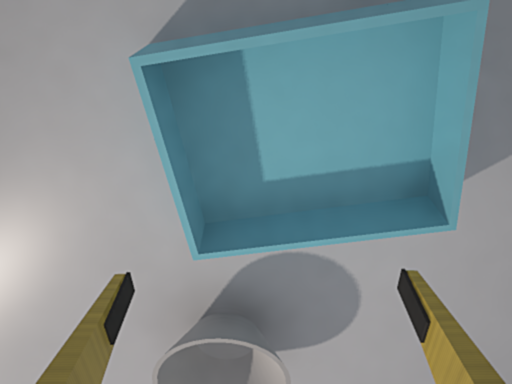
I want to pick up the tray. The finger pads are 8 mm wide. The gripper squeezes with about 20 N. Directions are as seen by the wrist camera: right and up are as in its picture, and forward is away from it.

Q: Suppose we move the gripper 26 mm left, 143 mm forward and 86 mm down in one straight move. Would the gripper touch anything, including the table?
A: Yes
